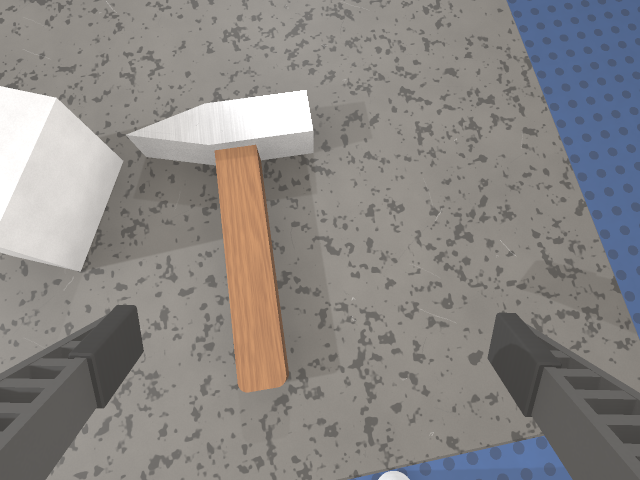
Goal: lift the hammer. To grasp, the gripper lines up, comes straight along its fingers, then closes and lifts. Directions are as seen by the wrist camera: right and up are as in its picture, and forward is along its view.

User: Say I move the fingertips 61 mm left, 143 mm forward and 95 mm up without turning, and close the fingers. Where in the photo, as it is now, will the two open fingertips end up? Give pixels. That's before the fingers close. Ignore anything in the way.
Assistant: [149, 140] and [309, 144]

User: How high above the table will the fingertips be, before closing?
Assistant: 21 mm

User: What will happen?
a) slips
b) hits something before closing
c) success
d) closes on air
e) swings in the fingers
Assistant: b

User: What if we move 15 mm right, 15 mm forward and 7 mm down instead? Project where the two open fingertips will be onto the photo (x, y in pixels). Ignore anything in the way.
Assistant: [203, 338] and [514, 344]

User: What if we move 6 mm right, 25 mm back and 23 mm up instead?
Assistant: [119, 257] and [560, 266]
